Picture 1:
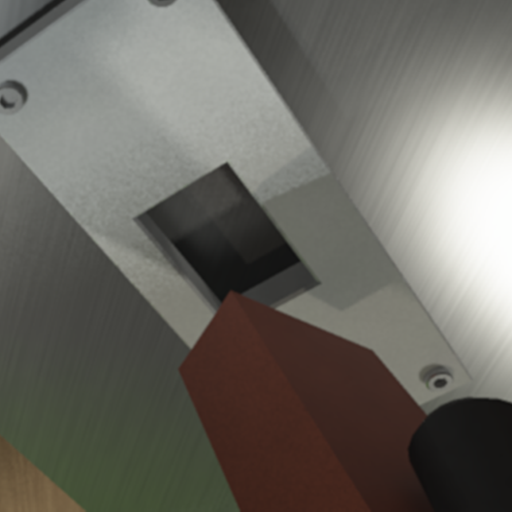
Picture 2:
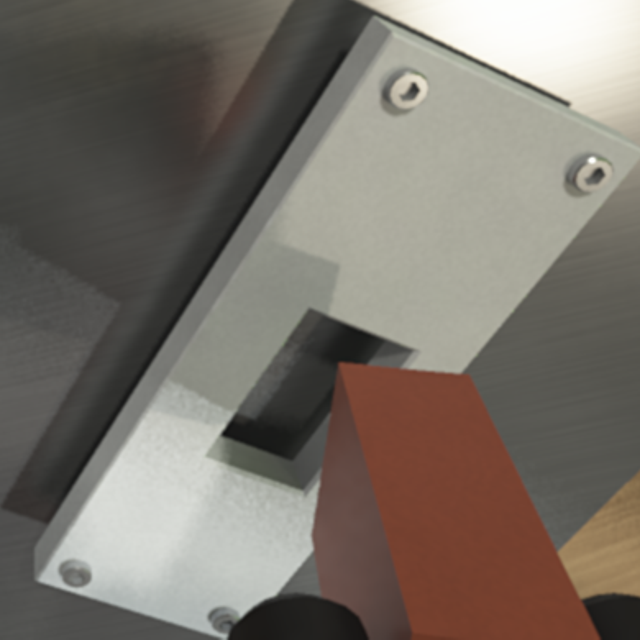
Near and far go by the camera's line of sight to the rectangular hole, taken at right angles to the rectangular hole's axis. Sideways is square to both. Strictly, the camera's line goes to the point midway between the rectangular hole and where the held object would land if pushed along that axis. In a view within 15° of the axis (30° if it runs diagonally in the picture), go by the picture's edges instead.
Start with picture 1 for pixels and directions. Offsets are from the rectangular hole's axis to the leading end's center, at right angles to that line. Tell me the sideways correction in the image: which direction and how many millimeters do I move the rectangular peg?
Left, 1.4 mm

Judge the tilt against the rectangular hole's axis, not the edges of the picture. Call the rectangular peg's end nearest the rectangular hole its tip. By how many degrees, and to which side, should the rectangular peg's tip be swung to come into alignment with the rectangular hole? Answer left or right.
9 degrees, right

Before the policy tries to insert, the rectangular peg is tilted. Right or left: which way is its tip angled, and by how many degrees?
Left, 9 degrees

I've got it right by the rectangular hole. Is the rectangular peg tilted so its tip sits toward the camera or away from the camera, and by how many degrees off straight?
Tip away from the camera, 2°

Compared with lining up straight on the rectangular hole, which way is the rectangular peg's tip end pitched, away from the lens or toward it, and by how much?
Away from the lens, 2°

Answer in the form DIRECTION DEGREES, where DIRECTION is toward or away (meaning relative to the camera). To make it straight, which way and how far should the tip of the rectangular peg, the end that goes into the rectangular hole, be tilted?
toward 2

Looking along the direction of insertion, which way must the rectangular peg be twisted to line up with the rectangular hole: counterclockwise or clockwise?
clockwise

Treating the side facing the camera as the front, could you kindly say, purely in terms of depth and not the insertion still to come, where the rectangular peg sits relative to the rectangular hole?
Behind it
